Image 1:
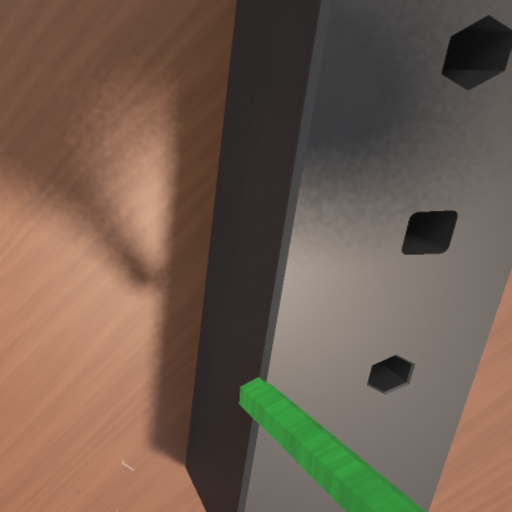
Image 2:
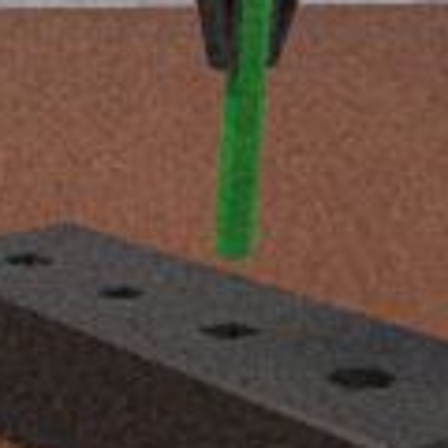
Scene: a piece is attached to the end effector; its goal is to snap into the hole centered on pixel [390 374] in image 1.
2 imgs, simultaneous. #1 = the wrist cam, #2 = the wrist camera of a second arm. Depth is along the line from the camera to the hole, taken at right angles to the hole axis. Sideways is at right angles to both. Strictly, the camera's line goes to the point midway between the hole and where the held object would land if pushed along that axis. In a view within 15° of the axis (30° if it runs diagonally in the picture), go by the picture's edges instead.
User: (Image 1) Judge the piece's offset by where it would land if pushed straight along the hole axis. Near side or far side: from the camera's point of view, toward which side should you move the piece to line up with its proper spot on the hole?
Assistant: Far side

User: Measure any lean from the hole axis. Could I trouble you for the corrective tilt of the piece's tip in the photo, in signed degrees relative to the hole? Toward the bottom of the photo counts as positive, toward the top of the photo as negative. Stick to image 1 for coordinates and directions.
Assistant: -8°

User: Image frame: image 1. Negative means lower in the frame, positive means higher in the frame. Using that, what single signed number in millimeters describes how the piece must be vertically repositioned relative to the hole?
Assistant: +22.5 mm
